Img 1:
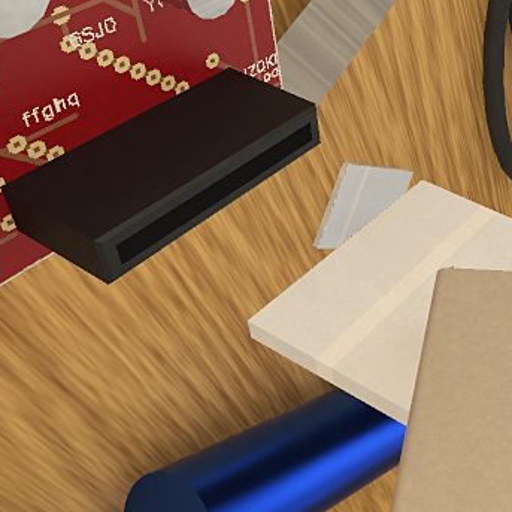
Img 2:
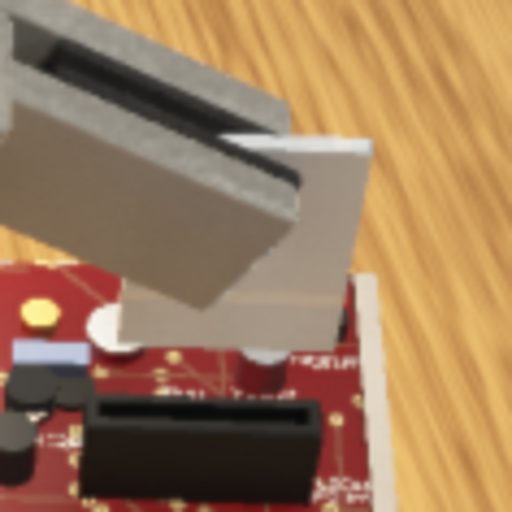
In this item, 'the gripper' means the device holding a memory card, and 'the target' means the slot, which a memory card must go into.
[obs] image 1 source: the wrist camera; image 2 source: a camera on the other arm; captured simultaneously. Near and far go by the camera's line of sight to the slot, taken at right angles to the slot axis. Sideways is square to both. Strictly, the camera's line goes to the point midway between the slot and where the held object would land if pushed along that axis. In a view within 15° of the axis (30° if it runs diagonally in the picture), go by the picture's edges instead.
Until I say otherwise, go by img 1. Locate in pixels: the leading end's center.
(343, 250)

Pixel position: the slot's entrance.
(224, 187)

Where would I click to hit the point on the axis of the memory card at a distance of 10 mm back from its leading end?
(425, 290)

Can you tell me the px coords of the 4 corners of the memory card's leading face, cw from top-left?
(245, 319), (420, 179), (421, 194), (249, 336)

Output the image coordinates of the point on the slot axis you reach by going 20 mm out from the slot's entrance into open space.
(378, 263)

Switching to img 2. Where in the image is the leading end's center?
(224, 342)

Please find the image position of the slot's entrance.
(204, 412)

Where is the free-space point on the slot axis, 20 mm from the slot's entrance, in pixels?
(220, 300)

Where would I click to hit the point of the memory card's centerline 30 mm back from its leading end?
(252, 154)

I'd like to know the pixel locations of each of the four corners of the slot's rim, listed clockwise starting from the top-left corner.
(98, 400), (309, 407), (310, 424), (98, 417)

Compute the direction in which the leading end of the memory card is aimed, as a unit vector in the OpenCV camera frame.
[0.00, 0.64, 0.77]

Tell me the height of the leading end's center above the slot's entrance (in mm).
14.8 mm

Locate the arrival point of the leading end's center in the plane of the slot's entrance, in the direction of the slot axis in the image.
(212, 424)

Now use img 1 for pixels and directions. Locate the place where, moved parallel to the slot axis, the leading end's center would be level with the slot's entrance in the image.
(234, 195)

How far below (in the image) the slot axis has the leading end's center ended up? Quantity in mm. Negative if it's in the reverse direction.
0.3

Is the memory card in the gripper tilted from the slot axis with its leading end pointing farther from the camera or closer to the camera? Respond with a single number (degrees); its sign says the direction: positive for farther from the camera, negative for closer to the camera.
0

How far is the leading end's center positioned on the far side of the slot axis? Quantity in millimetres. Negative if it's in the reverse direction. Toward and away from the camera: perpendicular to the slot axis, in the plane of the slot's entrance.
1.9

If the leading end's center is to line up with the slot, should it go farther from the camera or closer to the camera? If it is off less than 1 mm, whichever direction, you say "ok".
closer

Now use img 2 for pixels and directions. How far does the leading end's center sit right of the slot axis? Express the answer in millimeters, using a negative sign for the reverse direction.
1.1

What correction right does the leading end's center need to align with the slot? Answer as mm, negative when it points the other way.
-1.1
